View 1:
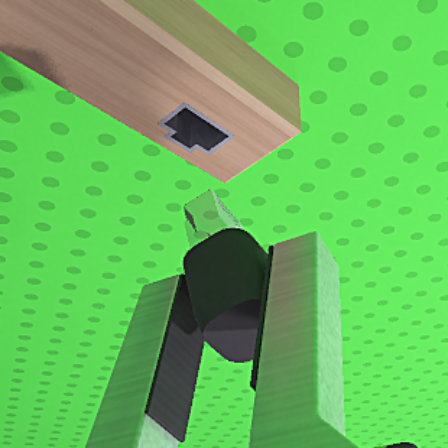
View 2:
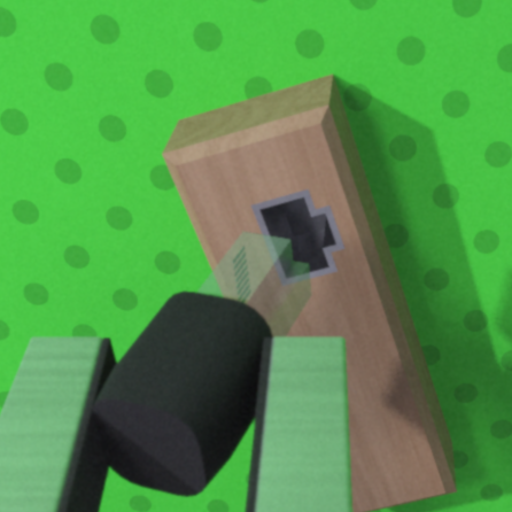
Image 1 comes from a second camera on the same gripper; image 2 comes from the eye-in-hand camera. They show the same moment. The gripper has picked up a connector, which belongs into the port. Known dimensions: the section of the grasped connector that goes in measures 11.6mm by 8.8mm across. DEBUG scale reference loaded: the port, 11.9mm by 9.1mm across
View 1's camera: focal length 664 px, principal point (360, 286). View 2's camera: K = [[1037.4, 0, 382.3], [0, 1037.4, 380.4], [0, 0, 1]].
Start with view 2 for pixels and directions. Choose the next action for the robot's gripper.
Swing the connector's tail end 16.0° right and 13.1° toward the camera, pivoting on its tip. Twist it 16.5° counterclockwise, as seen from its tail end. Move the connector 2.3 mm right and 4.3 mm away from the camera. Then push it straight in.
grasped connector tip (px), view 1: (213, 215)
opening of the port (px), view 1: (197, 130)
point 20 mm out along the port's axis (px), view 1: (194, 204)
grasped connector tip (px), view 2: (272, 271)
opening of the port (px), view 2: (295, 238)
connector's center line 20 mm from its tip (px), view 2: (205, 367)
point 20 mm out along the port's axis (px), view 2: (284, 303)
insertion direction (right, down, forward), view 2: [0.00, -0.54, 0.84]
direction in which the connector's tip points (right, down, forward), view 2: [0.32, -0.64, 0.70]
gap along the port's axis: 20.0 mm
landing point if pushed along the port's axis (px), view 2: (284, 209)
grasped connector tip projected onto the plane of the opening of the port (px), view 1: (214, 141)
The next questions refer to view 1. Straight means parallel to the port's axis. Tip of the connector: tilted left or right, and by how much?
Left by 10.0°
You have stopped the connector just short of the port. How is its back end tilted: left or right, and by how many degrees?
Right, 10.0°
